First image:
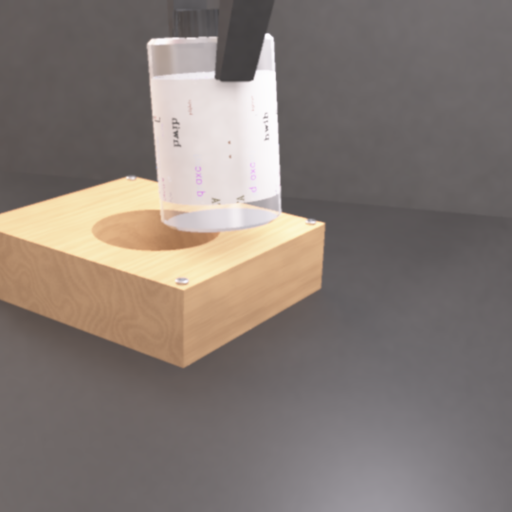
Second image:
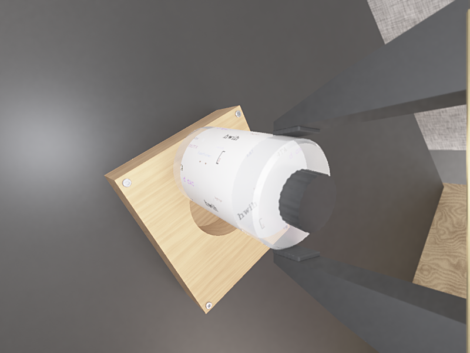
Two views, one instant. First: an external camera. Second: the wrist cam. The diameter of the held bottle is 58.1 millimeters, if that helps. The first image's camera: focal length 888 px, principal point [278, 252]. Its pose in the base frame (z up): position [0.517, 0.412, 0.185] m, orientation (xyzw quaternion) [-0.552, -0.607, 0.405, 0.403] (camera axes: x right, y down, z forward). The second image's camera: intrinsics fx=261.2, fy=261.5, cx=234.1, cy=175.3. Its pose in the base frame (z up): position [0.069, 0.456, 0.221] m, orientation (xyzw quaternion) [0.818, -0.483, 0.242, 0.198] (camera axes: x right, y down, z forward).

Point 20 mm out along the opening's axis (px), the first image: [156, 191]
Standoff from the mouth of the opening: 12 mm
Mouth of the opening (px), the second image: [224, 198]
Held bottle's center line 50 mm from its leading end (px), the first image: [215, 115]
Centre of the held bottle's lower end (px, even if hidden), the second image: [207, 165]

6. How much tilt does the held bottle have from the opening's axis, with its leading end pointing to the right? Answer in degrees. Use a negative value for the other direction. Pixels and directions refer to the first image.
4
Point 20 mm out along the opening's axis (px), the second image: [237, 202]
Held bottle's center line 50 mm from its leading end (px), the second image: [251, 180]
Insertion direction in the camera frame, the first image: [-0.04, 0.94, 0.35]

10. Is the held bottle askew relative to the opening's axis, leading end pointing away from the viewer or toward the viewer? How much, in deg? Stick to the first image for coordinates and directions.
Toward, 6°

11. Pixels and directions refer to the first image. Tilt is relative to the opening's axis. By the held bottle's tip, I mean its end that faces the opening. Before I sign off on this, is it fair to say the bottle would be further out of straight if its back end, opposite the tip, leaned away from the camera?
Yes
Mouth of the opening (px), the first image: [156, 228]
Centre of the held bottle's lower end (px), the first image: [221, 219]

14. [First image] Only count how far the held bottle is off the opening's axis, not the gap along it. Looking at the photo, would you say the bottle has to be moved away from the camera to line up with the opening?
Yes
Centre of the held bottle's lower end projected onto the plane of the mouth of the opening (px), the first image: [221, 242]
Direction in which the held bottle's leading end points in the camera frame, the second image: [-0.61, -0.22, 0.77]
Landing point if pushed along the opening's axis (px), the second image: [200, 164]
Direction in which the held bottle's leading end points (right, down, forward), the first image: [0.04, 0.97, 0.25]

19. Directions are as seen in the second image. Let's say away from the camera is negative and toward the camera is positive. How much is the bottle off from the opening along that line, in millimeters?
+29 mm

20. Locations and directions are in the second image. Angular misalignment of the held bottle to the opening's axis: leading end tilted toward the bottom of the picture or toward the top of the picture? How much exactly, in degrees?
Up, 7°

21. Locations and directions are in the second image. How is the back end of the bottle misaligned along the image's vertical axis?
Tilted down
